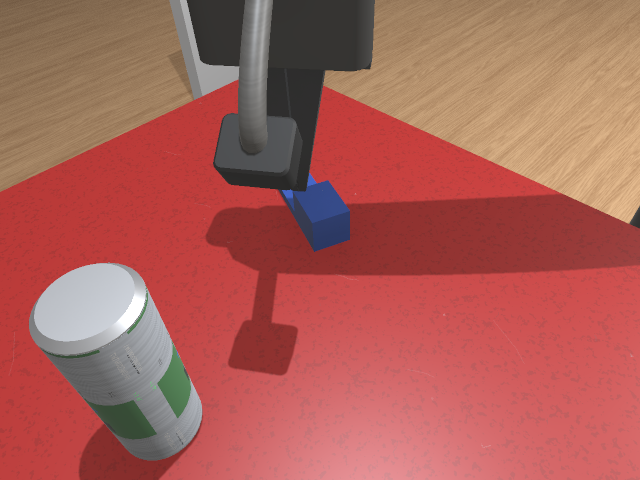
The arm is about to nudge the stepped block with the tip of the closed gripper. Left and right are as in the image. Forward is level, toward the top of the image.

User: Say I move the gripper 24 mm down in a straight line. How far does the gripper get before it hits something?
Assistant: About 7 mm
